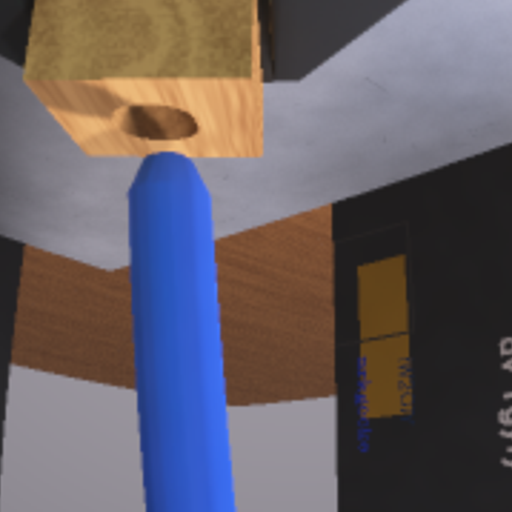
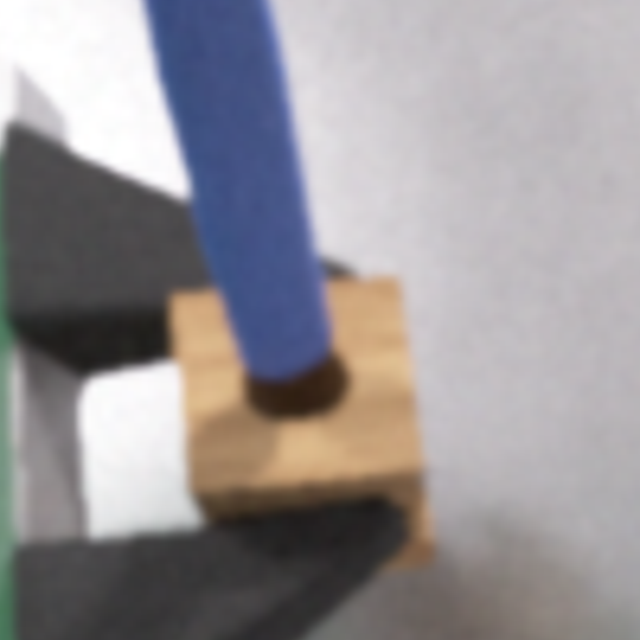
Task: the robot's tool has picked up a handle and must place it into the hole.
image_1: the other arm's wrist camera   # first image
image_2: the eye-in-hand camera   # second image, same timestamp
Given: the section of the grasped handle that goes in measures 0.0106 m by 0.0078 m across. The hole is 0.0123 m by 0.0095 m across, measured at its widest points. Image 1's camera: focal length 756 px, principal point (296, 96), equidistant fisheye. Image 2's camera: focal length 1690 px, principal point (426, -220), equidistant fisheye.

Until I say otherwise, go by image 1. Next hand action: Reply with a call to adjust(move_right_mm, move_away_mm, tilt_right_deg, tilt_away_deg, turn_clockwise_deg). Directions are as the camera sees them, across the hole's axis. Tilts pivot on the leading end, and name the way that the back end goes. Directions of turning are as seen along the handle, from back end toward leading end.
adjust(-1.7, 0.7, -5, 3, 18)
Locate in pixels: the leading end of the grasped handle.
(168, 160)
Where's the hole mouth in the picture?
(155, 123)
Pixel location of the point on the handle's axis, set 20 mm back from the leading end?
(177, 342)
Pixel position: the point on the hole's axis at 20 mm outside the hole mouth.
(146, 300)
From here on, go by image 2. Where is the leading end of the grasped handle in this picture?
(287, 354)
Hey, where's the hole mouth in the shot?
(295, 381)
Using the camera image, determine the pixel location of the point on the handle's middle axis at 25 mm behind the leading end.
(262, 252)
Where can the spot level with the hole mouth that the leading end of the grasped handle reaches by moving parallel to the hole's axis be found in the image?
(290, 366)
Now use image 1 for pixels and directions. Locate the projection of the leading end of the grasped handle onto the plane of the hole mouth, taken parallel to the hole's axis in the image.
(170, 122)
